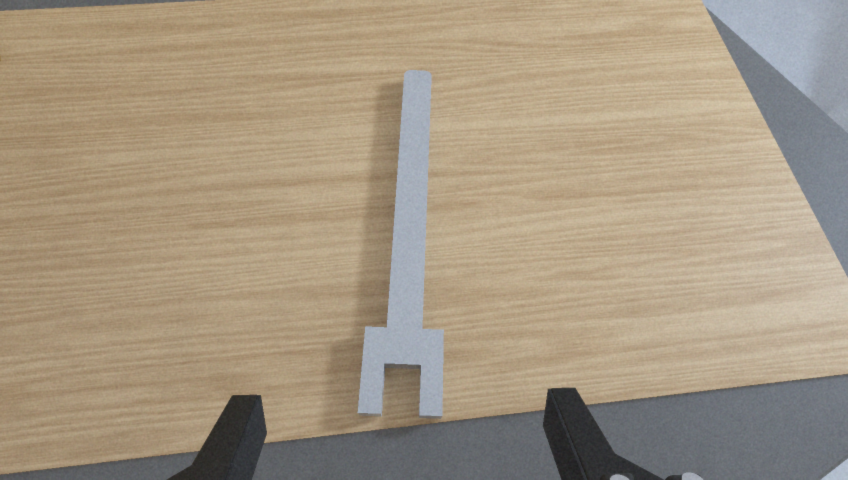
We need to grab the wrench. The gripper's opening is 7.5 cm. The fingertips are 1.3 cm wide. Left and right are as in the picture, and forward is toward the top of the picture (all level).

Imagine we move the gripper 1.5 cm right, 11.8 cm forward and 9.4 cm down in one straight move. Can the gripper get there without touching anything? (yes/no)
no

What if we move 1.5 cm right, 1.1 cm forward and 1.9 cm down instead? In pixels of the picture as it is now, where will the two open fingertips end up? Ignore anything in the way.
(335, 386) and (574, 380)

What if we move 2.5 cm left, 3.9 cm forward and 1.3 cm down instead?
(213, 291) and (445, 288)

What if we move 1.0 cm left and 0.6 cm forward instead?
(232, 390) and (507, 384)

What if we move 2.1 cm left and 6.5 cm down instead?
(252, 435) and (448, 430)
